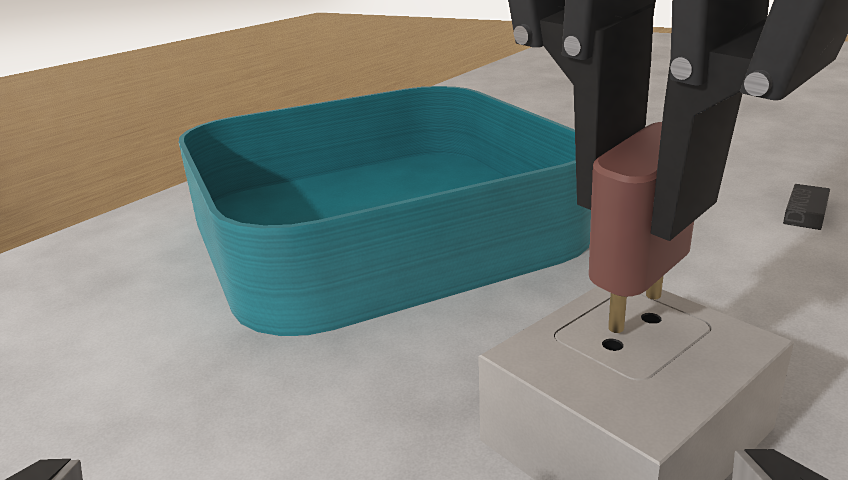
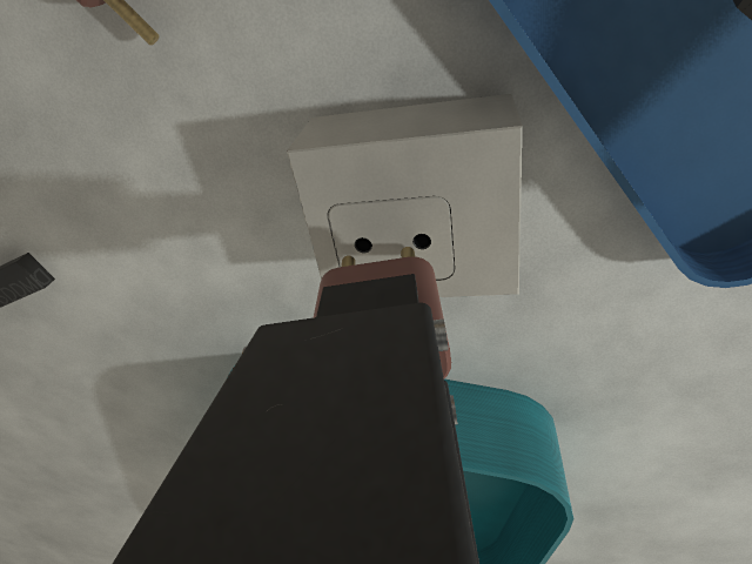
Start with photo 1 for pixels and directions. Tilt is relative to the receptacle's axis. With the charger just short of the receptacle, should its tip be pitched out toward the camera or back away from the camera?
Out toward the camera

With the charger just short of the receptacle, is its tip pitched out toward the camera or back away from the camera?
Back away from the camera

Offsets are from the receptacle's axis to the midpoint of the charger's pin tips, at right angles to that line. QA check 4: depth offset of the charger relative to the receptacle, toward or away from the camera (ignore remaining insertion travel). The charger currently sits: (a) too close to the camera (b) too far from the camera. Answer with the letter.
b
